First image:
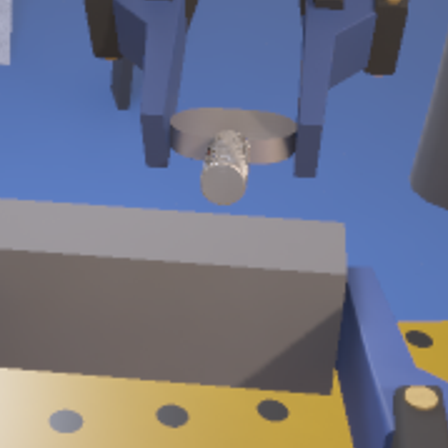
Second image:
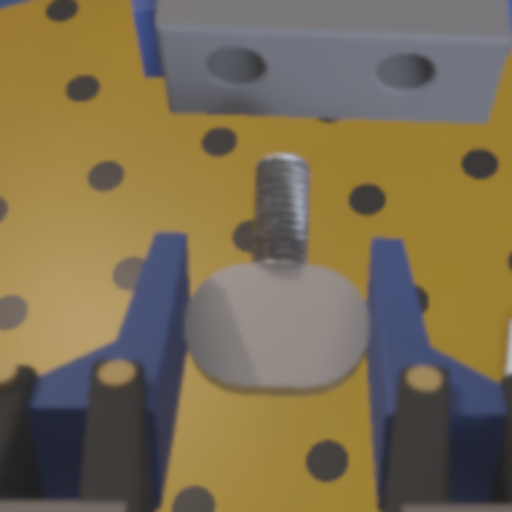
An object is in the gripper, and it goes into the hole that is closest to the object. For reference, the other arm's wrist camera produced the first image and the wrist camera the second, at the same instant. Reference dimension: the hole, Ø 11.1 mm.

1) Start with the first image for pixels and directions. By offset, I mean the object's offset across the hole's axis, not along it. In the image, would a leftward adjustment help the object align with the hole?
No
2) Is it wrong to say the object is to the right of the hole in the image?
Yes
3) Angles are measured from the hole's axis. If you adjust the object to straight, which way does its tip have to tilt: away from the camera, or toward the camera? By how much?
Away from the camera, 6 degrees
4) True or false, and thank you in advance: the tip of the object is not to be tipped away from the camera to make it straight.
False
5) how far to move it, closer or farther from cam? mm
farther, 2.3 mm
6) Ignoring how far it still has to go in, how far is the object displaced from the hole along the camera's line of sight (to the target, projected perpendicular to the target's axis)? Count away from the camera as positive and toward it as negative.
-2.3 mm
